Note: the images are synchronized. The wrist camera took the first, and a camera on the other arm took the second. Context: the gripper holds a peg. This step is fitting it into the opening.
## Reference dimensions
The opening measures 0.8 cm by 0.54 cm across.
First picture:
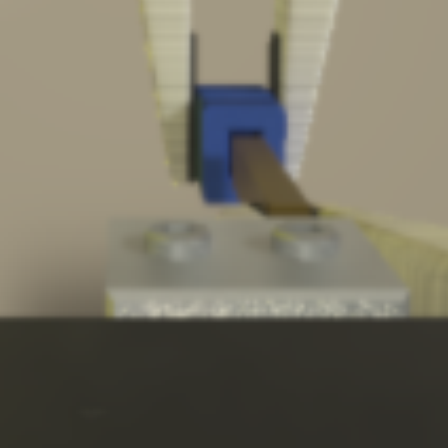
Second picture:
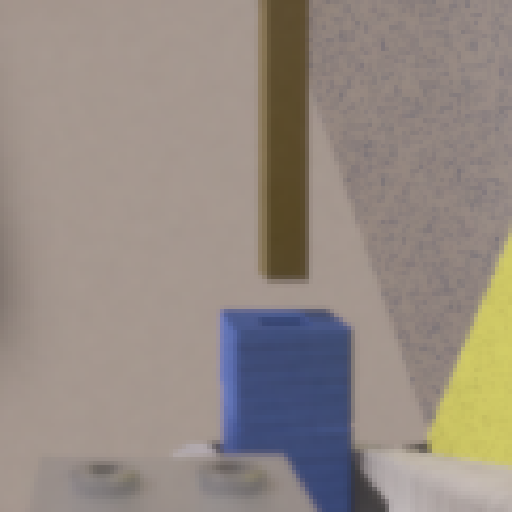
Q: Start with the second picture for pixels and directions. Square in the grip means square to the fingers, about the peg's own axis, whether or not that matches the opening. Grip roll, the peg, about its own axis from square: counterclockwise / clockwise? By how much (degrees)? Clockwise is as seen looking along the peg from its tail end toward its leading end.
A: 0°
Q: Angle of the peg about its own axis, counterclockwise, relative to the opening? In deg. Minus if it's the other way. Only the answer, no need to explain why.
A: 0
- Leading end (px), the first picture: x=248, y=162
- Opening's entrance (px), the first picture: x=244, y=155
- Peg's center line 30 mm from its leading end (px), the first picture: x=273, y=208
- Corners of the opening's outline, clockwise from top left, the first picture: x=228, y=131, x=261, y=131, x=261, y=180, x=228, y=180
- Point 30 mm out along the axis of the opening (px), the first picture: x=269, y=199
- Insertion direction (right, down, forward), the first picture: [-0.01, -0.02, 1.00]
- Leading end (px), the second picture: x=283, y=278
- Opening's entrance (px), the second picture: x=283, y=319
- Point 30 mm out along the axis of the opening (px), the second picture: x=282, y=69
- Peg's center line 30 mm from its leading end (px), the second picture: x=282, y=27
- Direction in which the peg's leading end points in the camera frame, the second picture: [0.01, 1.00, 0.04]
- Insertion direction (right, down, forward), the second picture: [0.01, 1.00, 0.04]
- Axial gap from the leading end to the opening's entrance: 5.0 mm
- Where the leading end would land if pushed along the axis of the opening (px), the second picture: x=283, y=319
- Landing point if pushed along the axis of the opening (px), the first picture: x=244, y=155
